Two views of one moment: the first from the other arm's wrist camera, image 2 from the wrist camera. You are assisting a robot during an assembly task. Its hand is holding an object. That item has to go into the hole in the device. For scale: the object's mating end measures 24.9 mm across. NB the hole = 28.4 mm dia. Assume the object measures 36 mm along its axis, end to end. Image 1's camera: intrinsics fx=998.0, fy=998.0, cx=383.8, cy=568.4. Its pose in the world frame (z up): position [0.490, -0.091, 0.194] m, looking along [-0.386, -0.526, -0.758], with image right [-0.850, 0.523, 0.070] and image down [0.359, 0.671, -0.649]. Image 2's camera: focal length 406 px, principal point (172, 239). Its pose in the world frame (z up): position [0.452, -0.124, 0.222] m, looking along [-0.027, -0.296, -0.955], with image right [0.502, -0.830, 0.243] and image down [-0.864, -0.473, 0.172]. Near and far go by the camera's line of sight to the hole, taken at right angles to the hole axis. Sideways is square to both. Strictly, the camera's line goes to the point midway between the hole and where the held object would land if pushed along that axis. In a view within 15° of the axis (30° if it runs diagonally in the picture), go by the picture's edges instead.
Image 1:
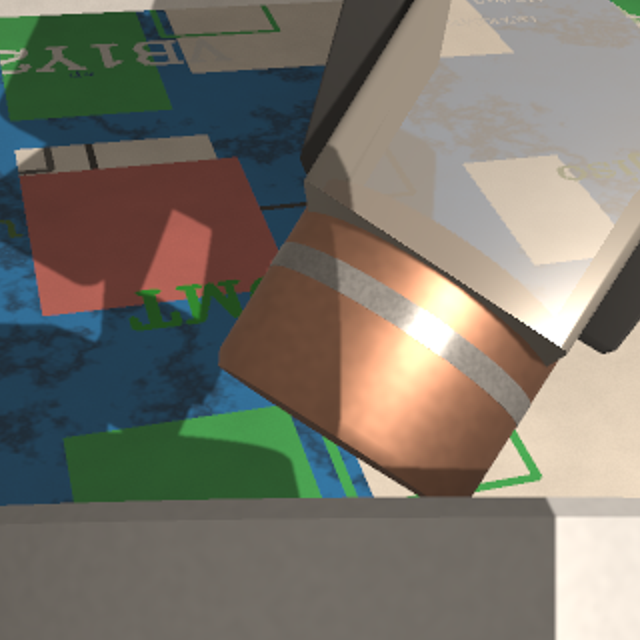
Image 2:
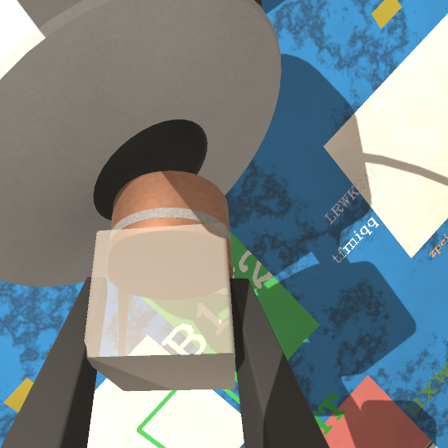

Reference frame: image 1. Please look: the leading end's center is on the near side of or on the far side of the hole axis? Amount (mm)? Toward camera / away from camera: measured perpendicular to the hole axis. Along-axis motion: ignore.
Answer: 2.6 mm to the far side
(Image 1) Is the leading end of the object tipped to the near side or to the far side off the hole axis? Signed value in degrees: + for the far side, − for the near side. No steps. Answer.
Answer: 5
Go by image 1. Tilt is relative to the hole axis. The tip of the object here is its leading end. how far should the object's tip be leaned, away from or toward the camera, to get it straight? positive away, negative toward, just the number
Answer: -5°
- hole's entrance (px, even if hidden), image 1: (331, 526)
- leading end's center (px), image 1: (336, 441)
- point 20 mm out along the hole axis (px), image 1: (328, 288)
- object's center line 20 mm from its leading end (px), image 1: (461, 242)
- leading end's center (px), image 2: (170, 205)
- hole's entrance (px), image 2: (153, 175)
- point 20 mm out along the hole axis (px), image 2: (205, 240)
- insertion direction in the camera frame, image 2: [-0.54, -0.73, 0.42]
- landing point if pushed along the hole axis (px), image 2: (153, 183)
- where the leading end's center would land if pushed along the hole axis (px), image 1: (337, 527)
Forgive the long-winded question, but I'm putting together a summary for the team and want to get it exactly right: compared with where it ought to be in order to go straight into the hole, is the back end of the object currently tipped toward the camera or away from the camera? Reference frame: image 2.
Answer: Toward
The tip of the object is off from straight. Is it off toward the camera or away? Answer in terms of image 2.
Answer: away
